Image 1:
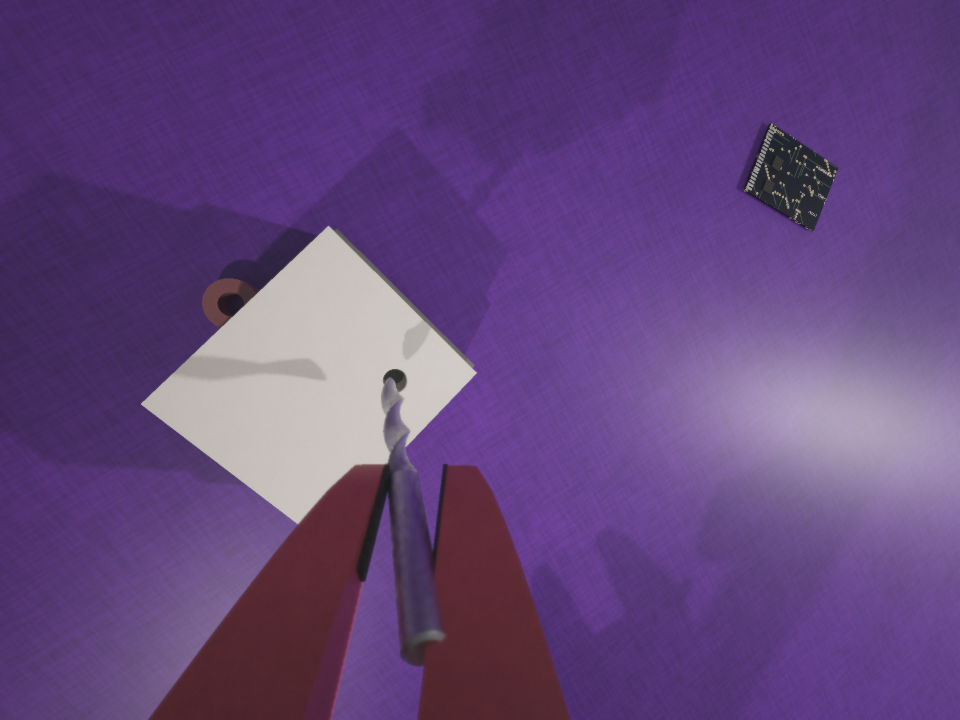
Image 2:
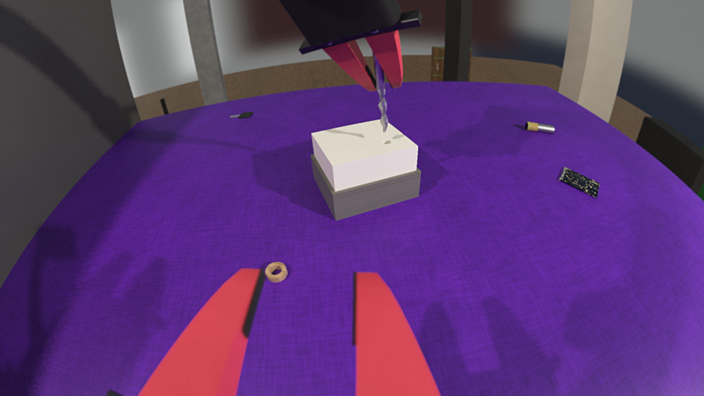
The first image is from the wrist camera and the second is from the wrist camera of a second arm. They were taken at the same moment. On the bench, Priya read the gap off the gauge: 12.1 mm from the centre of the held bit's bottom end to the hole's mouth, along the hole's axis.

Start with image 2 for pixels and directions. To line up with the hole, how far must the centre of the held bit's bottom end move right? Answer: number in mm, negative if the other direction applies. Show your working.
Leading end at (384, 129), hole at (386, 141)
Gap along the axis ≈ 12.1 mm
Pushed straight in, it lands at (384, 141)
Its miss has a component of 1.6 px left
Scale that way ≈ 1.09 px/mm
Offset = 1.6 / 1.09 = 1.5 mm
Final answer: +1.5
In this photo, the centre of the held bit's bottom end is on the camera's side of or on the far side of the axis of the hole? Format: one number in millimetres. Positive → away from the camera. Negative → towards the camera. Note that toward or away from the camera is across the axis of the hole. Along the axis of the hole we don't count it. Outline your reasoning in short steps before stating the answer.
Leading end at (384, 129), hole at (386, 141)
Gap along the axis ≈ 12.1 mm
Pushed straight in, it lands at (384, 141)
Its miss has a component of 0.1 px away from the camera
Scale that way ≈ 0.49 px/mm
Offset = 0.1 / 0.49 = 0.2 mm
Final answer: +0.2
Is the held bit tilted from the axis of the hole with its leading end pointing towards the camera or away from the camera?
away
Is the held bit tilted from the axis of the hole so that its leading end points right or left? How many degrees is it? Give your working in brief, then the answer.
Leading end at (384, 129)
50 mm back along its center line: (380, 83)
If it were straight, that would be at (384, 76)
The difference has a component of 3.8 px left
At about 1.24 px/mm, that's 3.8 / 1.24 = 3.1 mm
Its back end leans asin(3.1 / 50) = 4° that way, so its leading end points right
Final answer: 4° right
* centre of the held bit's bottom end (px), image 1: (391, 387)
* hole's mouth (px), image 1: (394, 380)
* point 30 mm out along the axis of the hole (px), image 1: (397, 395)
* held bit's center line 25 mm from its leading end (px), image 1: (396, 429)
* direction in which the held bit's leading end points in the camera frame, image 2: [0.14, 0.56, 0.81]
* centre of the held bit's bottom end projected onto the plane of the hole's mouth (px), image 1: (390, 382)
